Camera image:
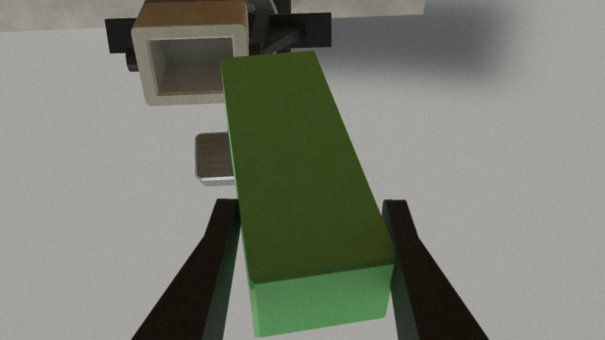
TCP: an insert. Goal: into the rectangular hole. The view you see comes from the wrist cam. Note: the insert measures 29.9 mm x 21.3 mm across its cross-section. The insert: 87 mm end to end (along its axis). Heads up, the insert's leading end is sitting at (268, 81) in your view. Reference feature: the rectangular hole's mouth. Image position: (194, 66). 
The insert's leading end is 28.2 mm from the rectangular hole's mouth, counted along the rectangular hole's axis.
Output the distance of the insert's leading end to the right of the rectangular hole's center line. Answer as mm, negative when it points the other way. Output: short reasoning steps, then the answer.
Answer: Tip at (268, 81), rectangular hole at (194, 66)
Gap along the axis ≈ 28.2 mm
Pushed straight in, it lands at (266, 46)
Its miss has a component of 70.4 px to the right
Scale that way ≈ 2.69 px/mm
Offset = 70.4 / 2.69 = 26.2 mm
Final answer: 26.2
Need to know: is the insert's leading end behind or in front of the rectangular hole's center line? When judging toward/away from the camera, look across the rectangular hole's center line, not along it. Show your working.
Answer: Tip at (268, 81), rectangular hole at (194, 66)
Gap along the axis ≈ 28.2 mm
Pushed straight in, it lands at (266, 46)
Its miss has a component of 27.3 px toward the viewer
Scale that way ≈ 2.47 px/mm
Offset = 27.3 / 2.47 = 11.1 mm
Final answer: In front
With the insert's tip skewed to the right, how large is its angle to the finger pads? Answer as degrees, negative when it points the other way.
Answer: -11
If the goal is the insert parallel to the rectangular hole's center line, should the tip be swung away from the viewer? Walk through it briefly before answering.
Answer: If it were straight, the insert would be seen about 27° from end-on
It's seen about 32° from end-on
Its back end leans 32 - 27 = 5° away from the viewer, so its tip points toward the viewer
Final answer: Yes
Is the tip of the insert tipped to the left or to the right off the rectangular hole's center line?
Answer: Left
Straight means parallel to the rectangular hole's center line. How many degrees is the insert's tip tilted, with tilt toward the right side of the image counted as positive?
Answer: -6°
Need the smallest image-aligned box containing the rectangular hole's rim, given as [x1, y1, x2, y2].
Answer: [148, 38, 236, 93]
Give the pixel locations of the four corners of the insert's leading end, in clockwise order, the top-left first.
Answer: (223, 59), (310, 51), (309, 101), (228, 109)
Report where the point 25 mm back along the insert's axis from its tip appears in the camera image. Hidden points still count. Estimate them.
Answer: (279, 126)
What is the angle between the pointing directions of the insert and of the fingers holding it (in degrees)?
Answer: 15
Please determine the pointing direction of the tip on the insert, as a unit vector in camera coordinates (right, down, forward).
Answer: [-0.18, -0.65, 0.73]
